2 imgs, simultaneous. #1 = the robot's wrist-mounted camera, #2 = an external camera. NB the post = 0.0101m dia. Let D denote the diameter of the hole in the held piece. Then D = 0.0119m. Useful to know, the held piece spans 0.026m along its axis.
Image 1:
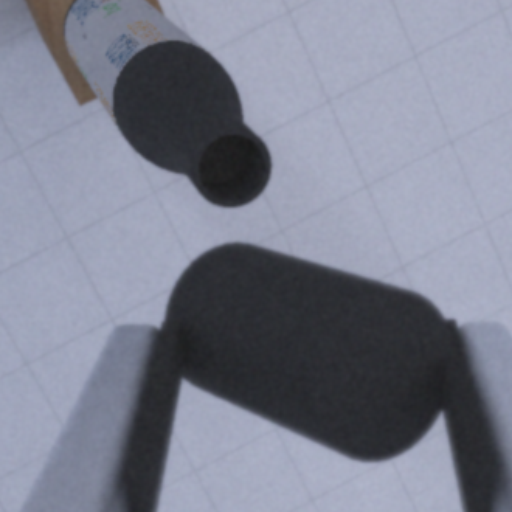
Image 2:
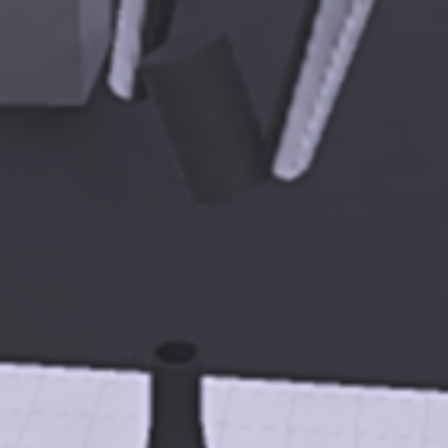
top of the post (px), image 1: [232, 168]
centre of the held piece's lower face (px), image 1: [229, 318]
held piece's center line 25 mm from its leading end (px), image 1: [378, 373]
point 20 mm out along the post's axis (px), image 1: [267, 207]
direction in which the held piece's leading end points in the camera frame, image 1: [-0.54, -0.23, 0.81]
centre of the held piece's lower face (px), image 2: [233, 185]
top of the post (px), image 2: [175, 352]
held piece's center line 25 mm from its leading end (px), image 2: [184, 51]
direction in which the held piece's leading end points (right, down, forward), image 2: [0.38, 0.83, 0.42]
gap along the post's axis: 32 mm
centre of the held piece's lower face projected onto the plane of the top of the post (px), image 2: [230, 342]
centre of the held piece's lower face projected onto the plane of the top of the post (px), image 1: [179, 237]
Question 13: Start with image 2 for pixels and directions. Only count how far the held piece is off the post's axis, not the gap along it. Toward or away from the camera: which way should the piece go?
Toward the camera
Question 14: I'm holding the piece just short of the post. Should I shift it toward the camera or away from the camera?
I should shift it toward the camera.
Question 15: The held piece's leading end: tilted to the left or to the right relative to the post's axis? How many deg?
right, 20°
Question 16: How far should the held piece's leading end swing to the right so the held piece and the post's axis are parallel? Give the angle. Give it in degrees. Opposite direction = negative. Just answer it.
-20
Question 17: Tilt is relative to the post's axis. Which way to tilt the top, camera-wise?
Toward the camera.
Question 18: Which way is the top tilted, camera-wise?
Away from the camera.
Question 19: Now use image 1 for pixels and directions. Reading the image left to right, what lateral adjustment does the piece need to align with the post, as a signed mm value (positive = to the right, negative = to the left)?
+7 mm
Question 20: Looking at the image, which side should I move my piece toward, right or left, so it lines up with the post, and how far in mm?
Right, 7 mm
